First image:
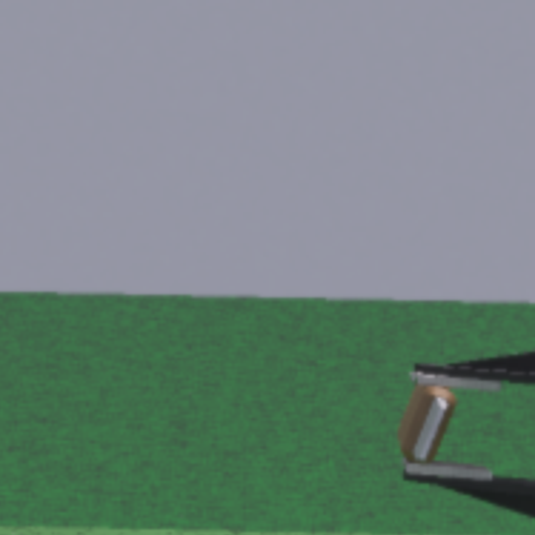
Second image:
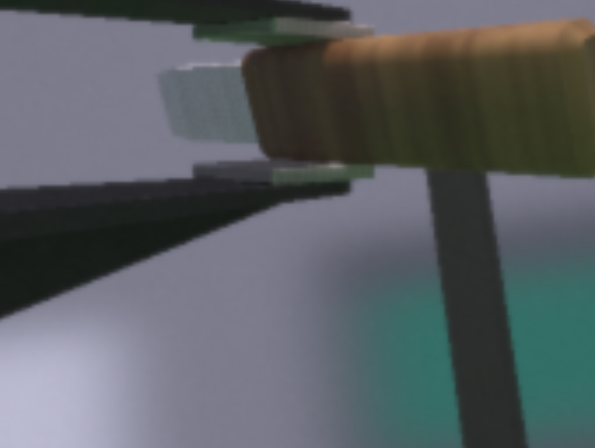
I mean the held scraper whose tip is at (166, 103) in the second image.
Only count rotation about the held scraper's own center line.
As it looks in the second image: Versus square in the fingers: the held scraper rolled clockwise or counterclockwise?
Counterclockwise
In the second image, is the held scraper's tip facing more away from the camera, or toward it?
Away
